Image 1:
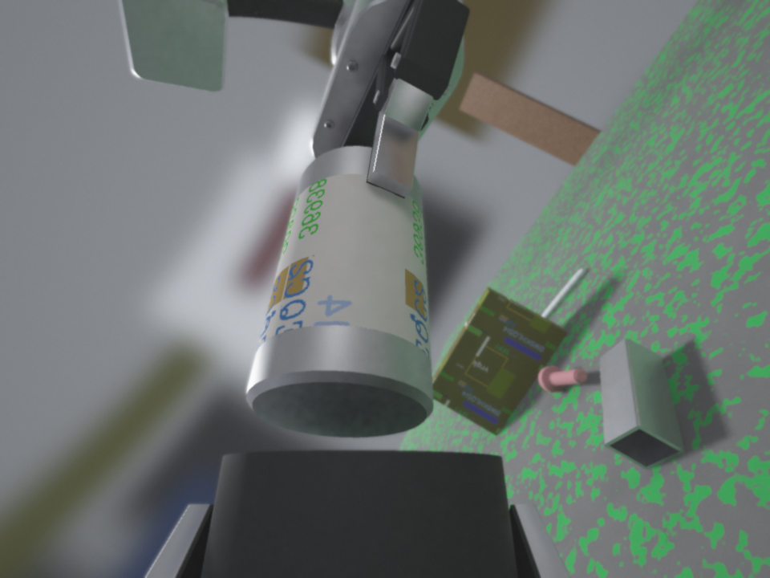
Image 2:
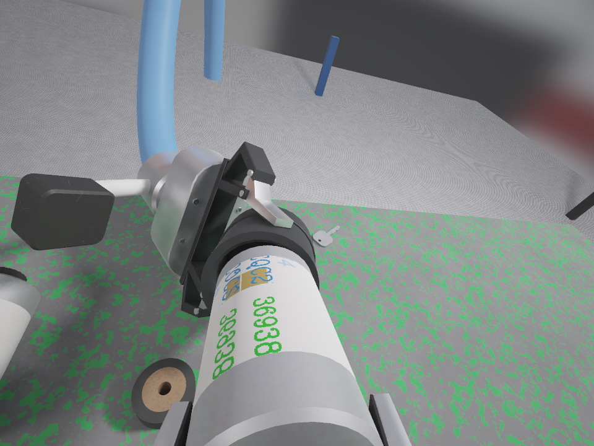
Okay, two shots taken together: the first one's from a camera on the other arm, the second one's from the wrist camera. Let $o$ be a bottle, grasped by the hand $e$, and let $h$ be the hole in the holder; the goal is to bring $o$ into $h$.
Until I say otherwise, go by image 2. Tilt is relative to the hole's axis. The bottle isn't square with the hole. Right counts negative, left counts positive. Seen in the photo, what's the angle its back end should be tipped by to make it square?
8.5°
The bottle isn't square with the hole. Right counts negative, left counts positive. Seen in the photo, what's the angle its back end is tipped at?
-8.5°
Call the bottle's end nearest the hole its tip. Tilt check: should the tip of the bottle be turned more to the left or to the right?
right
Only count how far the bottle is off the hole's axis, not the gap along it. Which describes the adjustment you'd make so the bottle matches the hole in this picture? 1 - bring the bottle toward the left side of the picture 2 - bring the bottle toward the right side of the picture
1
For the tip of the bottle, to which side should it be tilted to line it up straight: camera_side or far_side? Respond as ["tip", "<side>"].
["tip", "far_side"]
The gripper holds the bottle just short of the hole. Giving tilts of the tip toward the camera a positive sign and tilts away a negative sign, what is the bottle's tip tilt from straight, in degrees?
+3.2°
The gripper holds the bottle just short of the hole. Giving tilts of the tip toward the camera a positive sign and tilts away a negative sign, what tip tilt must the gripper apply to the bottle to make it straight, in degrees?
-3.2°
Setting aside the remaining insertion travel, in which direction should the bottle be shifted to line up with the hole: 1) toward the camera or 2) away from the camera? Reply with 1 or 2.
2
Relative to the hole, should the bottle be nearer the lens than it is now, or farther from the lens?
Farther
